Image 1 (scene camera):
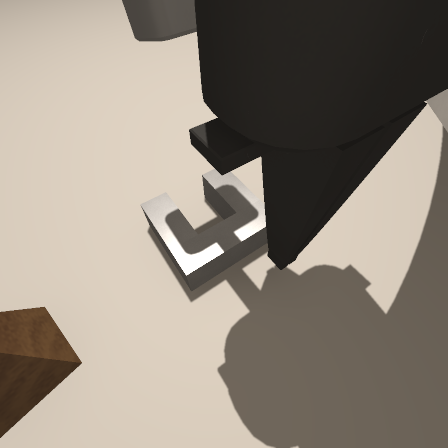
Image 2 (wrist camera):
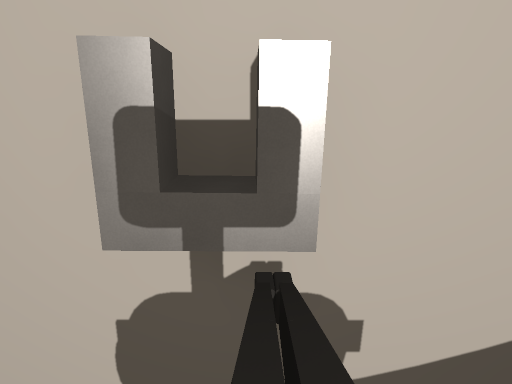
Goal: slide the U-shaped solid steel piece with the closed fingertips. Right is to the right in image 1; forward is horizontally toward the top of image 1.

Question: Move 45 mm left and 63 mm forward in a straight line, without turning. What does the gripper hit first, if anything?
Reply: The U-shaped solid steel piece
